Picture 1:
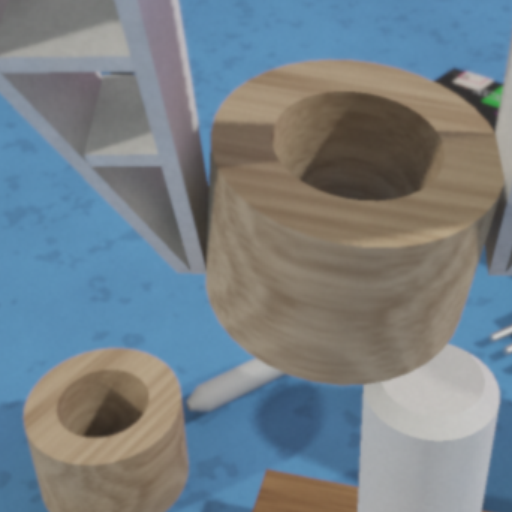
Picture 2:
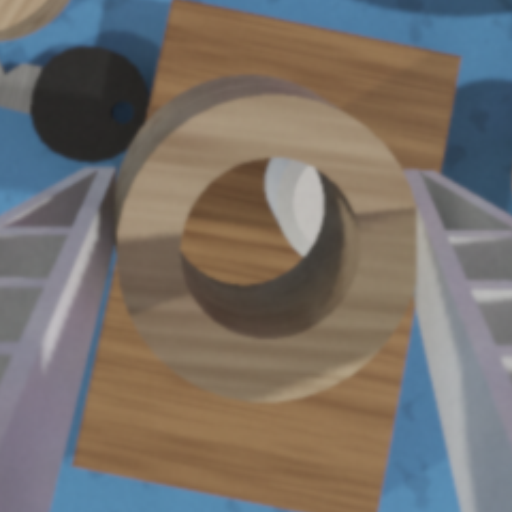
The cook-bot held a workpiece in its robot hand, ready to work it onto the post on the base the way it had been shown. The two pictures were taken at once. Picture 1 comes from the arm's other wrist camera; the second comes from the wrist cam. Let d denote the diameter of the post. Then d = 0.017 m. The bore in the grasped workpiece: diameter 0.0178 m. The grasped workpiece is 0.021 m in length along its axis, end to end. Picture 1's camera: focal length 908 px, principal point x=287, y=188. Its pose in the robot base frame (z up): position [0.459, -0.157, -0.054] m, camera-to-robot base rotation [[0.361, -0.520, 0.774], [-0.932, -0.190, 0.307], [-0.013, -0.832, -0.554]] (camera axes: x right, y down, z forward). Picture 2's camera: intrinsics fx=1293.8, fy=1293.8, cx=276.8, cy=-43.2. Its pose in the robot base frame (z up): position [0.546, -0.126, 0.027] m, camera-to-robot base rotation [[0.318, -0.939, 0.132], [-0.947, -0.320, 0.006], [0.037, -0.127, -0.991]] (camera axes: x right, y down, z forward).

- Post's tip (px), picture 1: x=432, y=376
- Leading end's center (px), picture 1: x=334, y=280
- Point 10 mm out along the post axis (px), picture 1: x=438, y=316
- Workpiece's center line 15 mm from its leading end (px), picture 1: x=350, y=185
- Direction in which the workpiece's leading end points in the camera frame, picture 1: [-0.08, 0.75, 0.66]
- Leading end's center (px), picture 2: x=246, y=206
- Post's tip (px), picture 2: x=344, y=202
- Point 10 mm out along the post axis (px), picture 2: x=352, y=208
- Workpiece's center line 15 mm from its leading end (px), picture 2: x=263, y=235
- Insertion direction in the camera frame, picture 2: [-0.04, 0.13, 0.99]
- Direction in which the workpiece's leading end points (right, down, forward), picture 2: [-0.14, -0.01, 0.99]
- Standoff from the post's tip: 14.8 mm
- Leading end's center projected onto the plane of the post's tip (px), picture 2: x=245, y=199
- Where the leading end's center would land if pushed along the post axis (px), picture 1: x=332, y=371

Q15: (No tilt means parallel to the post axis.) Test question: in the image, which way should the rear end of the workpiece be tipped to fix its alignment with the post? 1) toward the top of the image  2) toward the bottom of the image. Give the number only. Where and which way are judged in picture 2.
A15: 1

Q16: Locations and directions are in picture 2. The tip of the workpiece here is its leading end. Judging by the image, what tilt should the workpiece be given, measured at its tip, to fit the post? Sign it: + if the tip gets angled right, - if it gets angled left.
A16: 6°

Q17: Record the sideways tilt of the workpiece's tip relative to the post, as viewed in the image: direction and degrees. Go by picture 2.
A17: Left, 6°

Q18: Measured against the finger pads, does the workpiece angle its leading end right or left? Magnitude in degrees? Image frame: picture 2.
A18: 7° left

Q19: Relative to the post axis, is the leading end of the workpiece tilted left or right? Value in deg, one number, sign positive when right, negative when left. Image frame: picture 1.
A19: -7

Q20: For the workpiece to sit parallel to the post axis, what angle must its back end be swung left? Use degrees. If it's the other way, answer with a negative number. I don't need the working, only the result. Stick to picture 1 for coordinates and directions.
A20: 7
